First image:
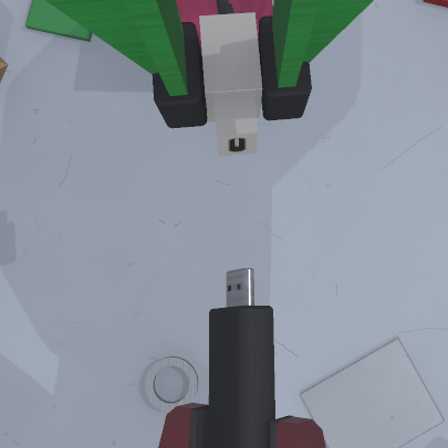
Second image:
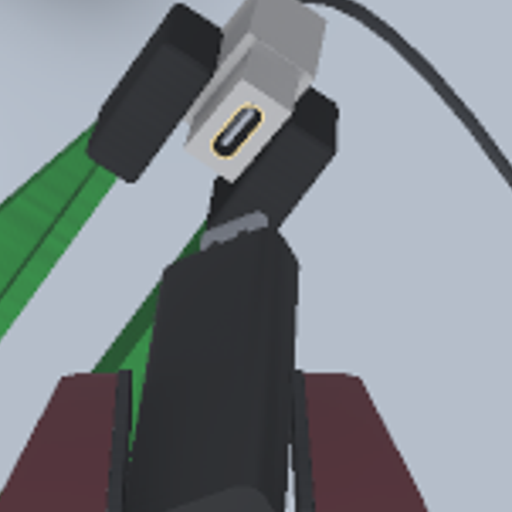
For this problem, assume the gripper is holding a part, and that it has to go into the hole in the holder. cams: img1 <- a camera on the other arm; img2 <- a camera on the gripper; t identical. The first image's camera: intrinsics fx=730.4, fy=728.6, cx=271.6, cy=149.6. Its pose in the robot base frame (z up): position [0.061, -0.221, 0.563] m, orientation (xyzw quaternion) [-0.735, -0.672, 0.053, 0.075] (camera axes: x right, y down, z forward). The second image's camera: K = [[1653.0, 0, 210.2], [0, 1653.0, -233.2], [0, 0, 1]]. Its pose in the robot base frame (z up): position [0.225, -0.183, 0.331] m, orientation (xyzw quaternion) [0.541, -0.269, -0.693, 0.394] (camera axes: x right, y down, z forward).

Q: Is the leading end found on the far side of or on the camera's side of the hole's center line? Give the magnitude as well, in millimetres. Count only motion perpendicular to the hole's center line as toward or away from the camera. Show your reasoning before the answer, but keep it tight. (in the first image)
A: The first image: leading end at (239, 269), hole at (237, 144)
The second image: leading end at (235, 229), hole at (237, 131)
Let g be the gap along the axis, d the offset away from the first image's camera, and s the offset to the right in the first image
s ≈ -1.5 mm
In the first image it looks 23.7 mm out along the axis: 0.96 g + 0.3 d = 23.7
In the second image it looks 10.5 mm out along the axis: 0.55 g - 0.78 d - 0.28 s = 10.5
Solving: g = 23.5 mm, d = 3.7 mm
Answer: far side, 3.7 mm
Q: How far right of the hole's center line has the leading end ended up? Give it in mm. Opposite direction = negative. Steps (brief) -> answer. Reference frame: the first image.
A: Leading end at (239, 269), hole at (237, 144)
Gap along the axis ≈ 23.6 mm
Pushed straight in, it lands at (230, 151)
Its miss has a component of 7.6 px left
Scale that way ≈ 5.1 px/mm
Offset = 7.6 / 5.1 = 1.5 mm
Answer: -1.5
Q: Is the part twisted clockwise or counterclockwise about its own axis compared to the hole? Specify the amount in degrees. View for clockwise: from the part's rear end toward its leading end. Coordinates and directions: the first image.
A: clockwise, 28°
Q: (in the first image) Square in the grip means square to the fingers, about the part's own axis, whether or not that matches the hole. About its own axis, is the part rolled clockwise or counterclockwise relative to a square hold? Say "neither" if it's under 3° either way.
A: counterclockwise
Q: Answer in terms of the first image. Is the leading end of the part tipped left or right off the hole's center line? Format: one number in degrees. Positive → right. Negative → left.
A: 4
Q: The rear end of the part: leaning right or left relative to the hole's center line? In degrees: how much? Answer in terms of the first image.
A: left, 4°
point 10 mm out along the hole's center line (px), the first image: (241, 194)
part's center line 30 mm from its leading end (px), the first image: (241, 438)
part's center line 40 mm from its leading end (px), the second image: (204, 499)
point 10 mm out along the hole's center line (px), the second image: (224, 176)
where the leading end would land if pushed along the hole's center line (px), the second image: (262, 117)
